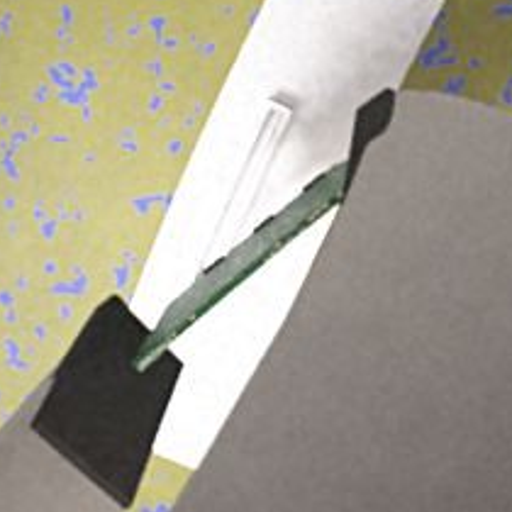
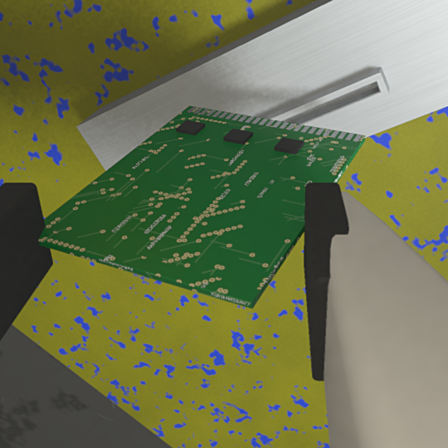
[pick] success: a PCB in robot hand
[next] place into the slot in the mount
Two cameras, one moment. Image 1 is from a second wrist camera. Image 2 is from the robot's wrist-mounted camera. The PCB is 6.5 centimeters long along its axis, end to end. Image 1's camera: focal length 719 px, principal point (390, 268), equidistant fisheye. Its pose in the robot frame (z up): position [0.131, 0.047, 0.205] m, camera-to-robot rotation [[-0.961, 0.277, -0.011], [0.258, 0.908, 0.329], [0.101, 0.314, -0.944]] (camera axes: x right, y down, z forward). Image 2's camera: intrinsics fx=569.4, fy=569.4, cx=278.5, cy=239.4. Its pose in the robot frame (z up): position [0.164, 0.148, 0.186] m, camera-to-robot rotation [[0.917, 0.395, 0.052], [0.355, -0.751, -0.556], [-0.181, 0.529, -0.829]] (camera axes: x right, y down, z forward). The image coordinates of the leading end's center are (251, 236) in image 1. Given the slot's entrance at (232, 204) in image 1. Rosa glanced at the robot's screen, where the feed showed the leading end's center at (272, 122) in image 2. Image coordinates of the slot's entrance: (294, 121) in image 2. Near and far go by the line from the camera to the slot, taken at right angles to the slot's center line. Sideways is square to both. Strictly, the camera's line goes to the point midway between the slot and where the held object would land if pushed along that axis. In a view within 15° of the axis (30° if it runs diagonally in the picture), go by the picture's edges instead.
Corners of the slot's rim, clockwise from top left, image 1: (270, 109), (281, 114), (198, 294), (189, 289)
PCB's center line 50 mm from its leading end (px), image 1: (263, 249)
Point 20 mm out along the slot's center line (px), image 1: (223, 224)
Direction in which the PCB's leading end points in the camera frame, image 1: [-0.23, -0.09, 0.97]
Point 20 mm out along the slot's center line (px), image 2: (283, 147)
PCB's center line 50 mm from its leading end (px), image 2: (170, 226)
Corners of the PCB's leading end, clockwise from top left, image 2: (191, 105), (363, 134), (363, 140), (192, 110)
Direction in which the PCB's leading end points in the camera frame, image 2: [0.41, -0.57, 0.71]
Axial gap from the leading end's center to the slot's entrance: 18.5 mm
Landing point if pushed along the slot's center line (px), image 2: (284, 99)
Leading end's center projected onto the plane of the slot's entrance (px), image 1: (257, 216)

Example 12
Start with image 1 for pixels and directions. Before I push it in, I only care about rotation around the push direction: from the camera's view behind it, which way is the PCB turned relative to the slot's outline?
Clockwise

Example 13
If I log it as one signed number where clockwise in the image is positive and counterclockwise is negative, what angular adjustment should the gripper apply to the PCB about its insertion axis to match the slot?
-26°

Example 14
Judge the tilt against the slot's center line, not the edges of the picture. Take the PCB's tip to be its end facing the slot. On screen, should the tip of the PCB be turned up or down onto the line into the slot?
up

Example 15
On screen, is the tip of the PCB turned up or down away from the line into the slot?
down

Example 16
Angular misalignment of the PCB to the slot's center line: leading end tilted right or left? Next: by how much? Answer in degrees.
Left, 8°

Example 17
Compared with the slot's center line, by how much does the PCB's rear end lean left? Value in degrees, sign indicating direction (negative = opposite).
-8

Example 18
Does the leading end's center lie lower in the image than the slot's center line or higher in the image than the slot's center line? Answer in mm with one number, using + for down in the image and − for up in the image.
3.5

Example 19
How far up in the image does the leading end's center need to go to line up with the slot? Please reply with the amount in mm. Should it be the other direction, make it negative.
3.5

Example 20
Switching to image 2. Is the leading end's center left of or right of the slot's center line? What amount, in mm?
Left, 5.5 mm

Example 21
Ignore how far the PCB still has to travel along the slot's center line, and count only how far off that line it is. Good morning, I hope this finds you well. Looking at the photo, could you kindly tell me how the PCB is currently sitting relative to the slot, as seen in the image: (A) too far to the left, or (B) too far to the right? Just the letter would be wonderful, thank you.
A
